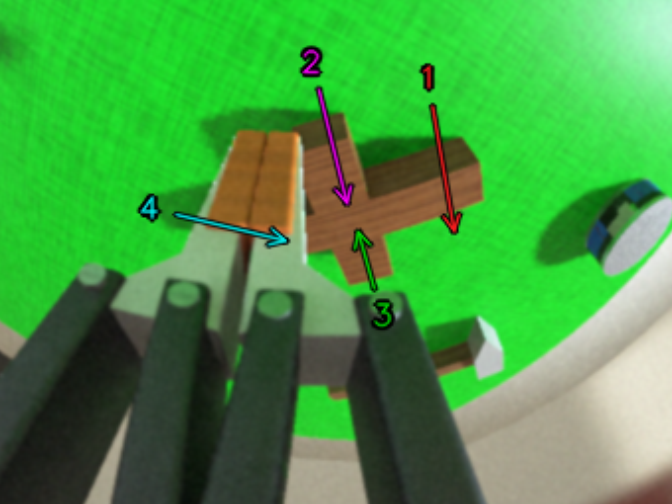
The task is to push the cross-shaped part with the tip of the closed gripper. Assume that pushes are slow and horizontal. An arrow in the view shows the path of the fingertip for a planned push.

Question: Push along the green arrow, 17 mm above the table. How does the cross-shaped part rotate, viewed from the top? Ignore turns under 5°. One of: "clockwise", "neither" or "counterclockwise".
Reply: neither

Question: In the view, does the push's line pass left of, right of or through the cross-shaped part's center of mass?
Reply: Through it

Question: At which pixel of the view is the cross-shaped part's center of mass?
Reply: [347, 209]

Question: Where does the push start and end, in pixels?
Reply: From [374, 288] to [358, 231]
